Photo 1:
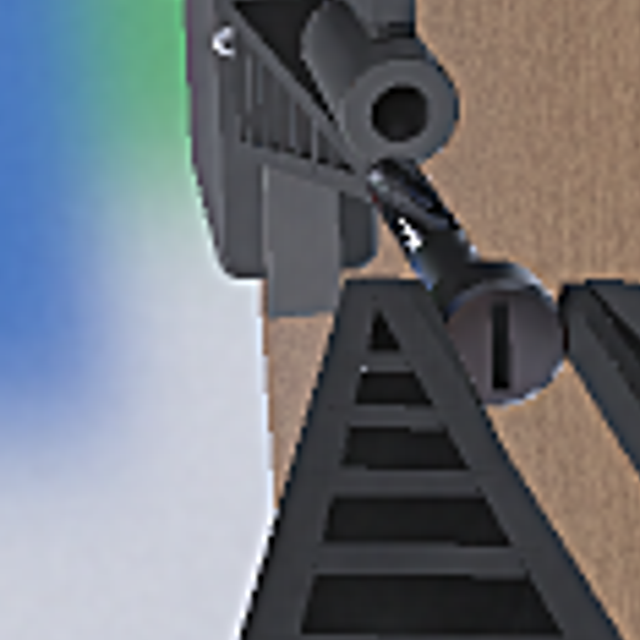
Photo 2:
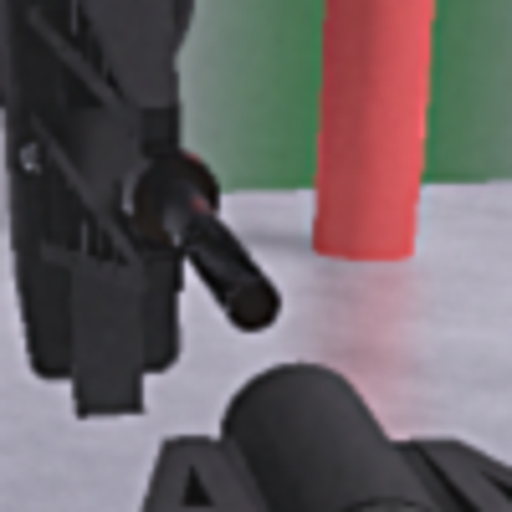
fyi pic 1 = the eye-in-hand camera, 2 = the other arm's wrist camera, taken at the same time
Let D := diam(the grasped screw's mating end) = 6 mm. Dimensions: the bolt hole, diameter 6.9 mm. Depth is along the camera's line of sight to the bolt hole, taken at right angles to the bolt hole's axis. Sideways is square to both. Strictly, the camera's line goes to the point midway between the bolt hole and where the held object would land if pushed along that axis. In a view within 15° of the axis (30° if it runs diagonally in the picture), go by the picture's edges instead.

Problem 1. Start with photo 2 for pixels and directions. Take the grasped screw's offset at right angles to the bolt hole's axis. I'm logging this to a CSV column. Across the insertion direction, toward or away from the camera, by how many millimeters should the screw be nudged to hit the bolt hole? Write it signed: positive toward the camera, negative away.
-3.7
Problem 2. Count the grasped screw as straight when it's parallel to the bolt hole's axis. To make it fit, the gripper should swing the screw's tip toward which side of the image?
Left
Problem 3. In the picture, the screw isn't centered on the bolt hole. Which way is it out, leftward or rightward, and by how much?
Rightward, 2.8 mm
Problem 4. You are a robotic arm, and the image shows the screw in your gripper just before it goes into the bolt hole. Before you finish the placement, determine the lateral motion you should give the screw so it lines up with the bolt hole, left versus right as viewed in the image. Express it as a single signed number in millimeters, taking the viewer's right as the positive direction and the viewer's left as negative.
-2.8 mm
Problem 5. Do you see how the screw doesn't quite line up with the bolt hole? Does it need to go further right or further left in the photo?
It needs to go further left.
